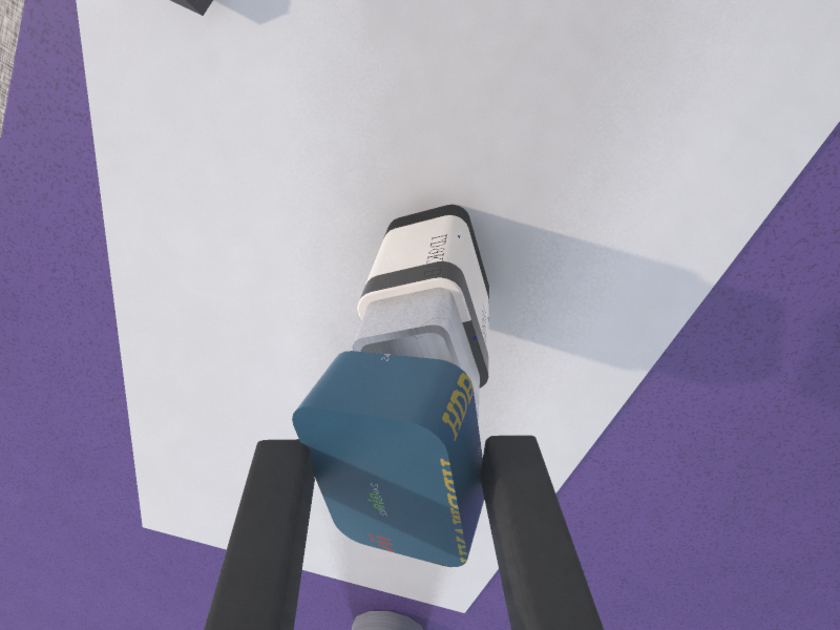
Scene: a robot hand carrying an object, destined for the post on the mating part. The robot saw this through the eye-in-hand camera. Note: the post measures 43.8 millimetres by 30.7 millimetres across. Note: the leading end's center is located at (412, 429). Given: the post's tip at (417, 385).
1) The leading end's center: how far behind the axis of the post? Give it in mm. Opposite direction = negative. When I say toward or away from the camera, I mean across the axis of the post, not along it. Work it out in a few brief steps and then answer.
Leading end at (412, 429), post at (417, 385)
Gap along the axis ≈ 28.5 mm
Pushed straight on, it lands at (424, 358)
Its miss has a component of 28.1 px toward the viewer
Scale that way ≈ 2.4 px/mm
Offset = 28.1 / 2.4 = 11.7 mm
Final answer: -11.7
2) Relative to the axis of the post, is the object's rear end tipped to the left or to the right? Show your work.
Leading end at (412, 429)
10 mm back along its center line: (398, 459)
If it were straight, that would be at (407, 461)
The difference has a component of 9.2 px to the left
At about 4.16 px/mm, that's 9.2 / 4.16 = 2.2 mm
Its rear end leans asin(2.2 / 10) = 13° that way, so its leading end points to the right
Final answer: left
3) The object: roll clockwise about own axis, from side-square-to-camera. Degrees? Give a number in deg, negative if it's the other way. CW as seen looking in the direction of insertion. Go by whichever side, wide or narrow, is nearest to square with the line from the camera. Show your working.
Across its leading end, its midline runs from (351, 419) to (480, 440)
Square to the camera, that would run from (350, 398) to (476, 461)
So it's rolled about 27° anticlockwise
Final answer: -27
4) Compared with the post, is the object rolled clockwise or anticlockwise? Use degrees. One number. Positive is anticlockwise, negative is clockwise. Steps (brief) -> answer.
Across its leading end, its midline runs from (351, 419) to (480, 440)
Matched to the post, that would run from (354, 426) to (479, 432)
So it's rolled about 8° clockwise
Final answer: -8
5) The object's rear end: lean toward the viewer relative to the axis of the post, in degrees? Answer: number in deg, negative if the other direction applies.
-2
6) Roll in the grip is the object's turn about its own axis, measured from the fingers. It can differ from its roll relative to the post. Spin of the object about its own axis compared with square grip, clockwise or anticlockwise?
anticlockwise
